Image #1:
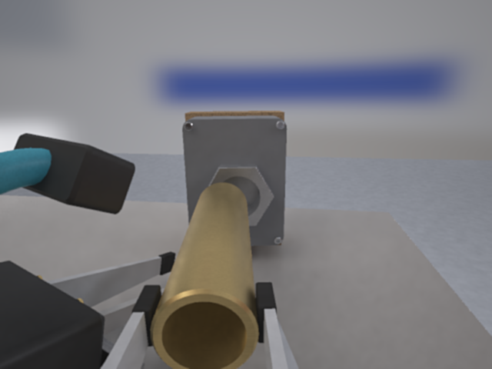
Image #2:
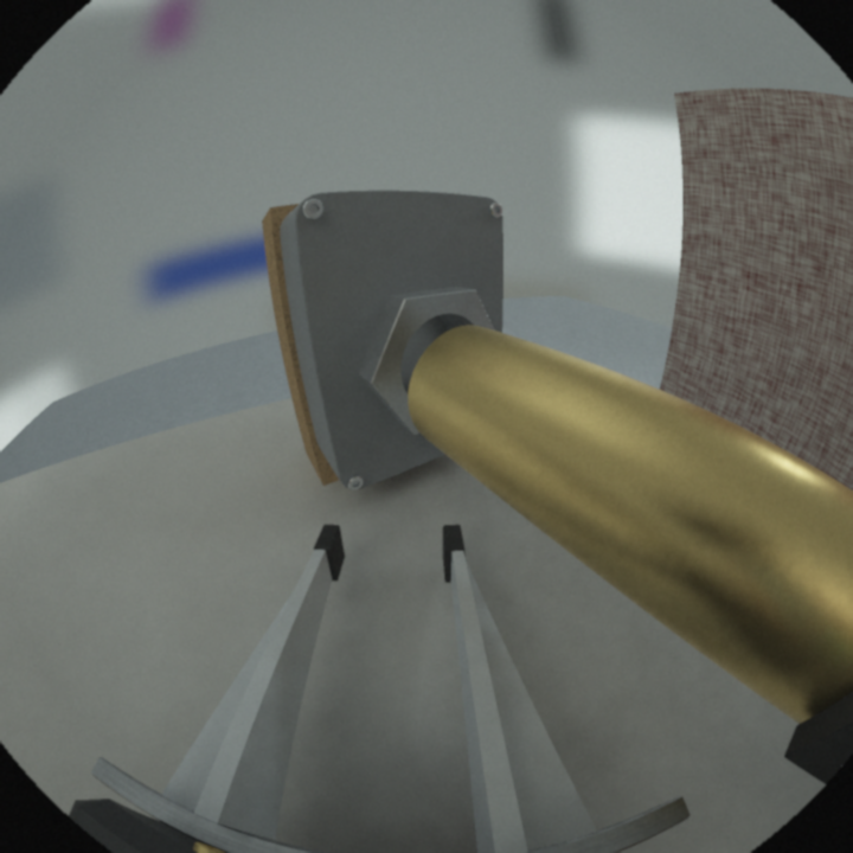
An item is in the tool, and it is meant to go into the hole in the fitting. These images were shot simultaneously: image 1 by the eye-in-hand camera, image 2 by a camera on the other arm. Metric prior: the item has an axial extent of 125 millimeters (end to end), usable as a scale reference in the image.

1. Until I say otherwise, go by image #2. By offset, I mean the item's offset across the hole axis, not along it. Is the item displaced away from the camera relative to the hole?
No

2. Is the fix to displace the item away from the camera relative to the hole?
Yes

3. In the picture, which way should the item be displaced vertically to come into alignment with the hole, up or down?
Up

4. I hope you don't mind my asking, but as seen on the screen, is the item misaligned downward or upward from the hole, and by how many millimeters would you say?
Downward, 4 mm
